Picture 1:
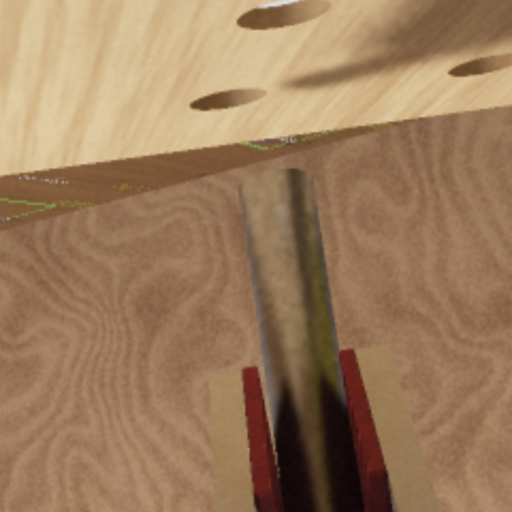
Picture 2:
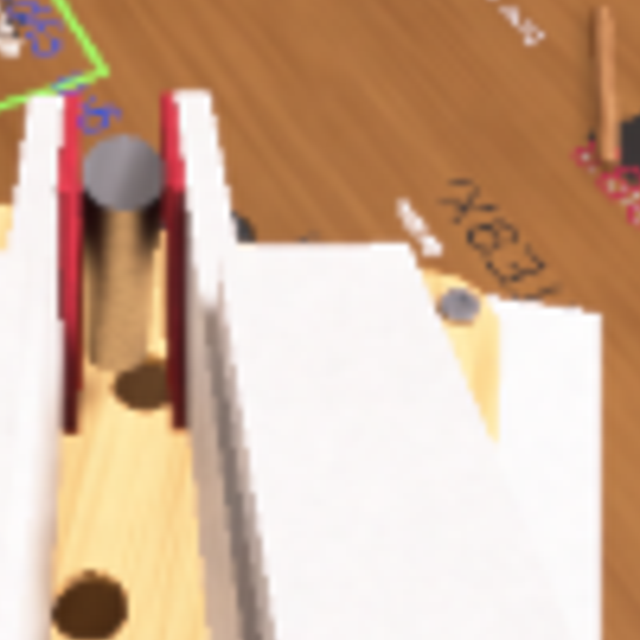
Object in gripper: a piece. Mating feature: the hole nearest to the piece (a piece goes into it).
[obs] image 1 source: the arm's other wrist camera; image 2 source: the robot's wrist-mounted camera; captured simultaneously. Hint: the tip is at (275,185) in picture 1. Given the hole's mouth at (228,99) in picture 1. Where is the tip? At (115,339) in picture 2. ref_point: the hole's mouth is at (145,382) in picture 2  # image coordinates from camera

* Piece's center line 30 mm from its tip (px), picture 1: (316,457)
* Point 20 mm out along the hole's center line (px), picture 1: (261,283)
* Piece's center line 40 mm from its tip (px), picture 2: (123,178)
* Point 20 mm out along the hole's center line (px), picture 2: (144,271)
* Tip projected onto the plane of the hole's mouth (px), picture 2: (116,394)
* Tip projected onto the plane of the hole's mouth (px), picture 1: (258,90)

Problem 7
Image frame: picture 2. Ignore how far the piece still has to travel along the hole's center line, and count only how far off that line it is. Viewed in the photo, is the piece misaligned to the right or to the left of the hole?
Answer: Left

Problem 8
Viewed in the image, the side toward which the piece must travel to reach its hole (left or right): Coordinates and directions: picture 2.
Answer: Right

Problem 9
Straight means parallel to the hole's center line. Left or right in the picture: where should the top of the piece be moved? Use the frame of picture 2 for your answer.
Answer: Left

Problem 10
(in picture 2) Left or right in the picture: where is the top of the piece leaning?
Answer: Right

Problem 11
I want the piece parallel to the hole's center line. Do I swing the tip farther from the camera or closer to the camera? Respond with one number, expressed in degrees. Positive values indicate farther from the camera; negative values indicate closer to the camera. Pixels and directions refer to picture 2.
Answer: -16
